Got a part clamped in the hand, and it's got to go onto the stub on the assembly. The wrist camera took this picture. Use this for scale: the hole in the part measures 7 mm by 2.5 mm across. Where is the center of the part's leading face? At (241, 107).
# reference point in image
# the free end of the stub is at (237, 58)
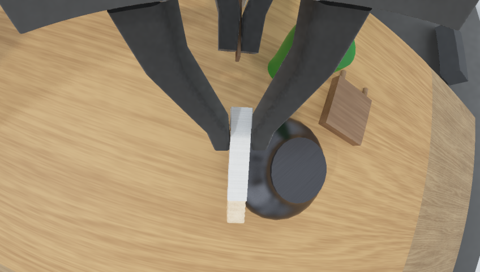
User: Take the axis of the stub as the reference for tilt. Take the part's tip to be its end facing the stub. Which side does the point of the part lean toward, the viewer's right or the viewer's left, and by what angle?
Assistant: The viewer's right, 2°
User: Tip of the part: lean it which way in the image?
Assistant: Left
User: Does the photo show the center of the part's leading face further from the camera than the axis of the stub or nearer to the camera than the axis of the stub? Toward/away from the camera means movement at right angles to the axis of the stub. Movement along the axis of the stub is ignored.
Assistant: further
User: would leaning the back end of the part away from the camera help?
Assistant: no
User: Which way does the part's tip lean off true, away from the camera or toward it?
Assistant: Toward
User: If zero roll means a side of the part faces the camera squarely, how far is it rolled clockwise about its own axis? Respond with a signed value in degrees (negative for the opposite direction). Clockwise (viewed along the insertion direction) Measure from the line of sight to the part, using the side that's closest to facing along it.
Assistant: 4
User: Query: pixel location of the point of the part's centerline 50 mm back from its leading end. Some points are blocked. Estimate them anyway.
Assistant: (236, 191)
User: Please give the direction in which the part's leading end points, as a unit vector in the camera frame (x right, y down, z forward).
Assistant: [0.05, -0.99, -0.09]
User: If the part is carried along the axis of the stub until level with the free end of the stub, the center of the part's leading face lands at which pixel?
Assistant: (242, 77)
